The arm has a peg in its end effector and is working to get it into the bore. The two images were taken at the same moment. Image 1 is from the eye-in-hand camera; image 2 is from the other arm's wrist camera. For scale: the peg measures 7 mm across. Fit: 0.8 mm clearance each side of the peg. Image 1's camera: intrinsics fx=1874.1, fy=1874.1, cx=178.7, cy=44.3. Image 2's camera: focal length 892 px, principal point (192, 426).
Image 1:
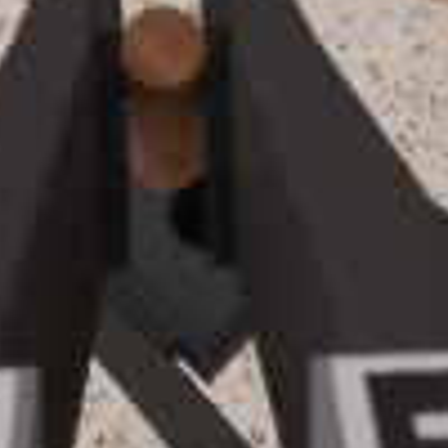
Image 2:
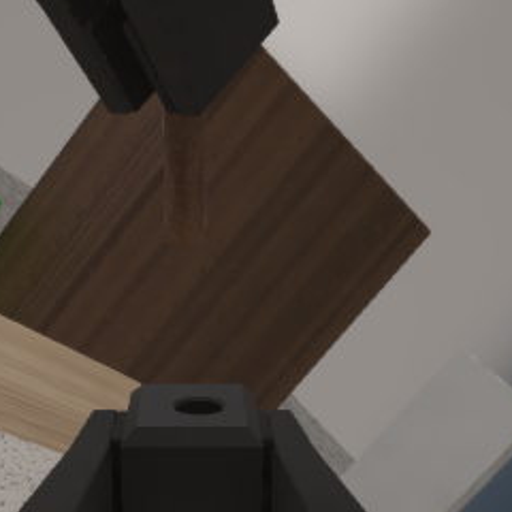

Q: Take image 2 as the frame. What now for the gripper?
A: Move the peg 2.6 mm to the right and 3.9 mm nearer to the camera. Then slide it straight in.
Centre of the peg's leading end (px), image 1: (166, 159)
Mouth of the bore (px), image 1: (206, 211)
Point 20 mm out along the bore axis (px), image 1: (209, 181)
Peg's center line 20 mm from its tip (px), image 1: (164, 115)
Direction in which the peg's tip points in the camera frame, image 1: [0.00, 0.27, 0.96]
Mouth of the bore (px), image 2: (199, 405)
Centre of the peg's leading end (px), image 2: (184, 241)
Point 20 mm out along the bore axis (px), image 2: (199, 293)
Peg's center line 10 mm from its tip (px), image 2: (184, 180)
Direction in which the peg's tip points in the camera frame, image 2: [-0.01, 0.94, 0.35]
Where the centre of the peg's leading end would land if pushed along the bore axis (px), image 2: (185, 398)
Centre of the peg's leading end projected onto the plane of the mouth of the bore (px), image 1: (168, 205)
